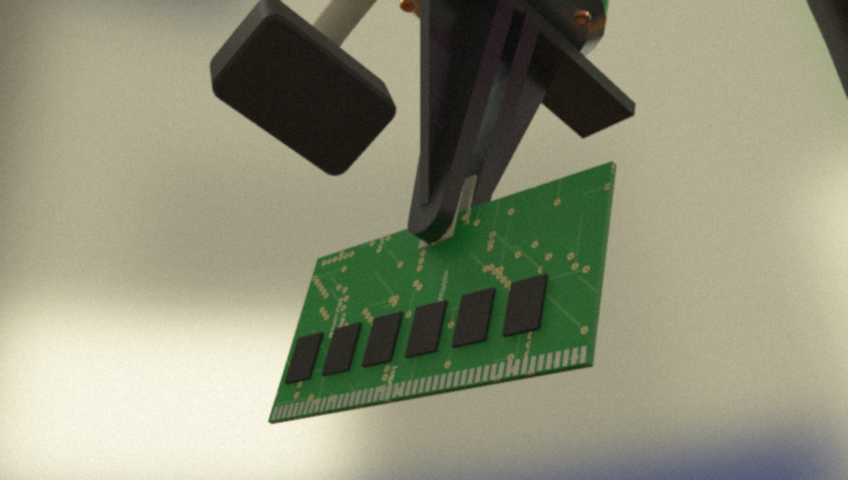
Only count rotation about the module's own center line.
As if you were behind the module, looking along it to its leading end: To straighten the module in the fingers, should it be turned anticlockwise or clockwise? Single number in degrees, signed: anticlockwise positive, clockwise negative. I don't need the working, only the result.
-6

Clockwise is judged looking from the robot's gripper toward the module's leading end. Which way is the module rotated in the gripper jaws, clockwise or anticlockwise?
anticlockwise

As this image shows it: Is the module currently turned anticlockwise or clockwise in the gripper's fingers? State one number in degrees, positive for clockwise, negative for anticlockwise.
6

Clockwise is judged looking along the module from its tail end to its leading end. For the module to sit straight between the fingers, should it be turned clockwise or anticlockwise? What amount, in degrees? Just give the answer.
clockwise, 6 degrees
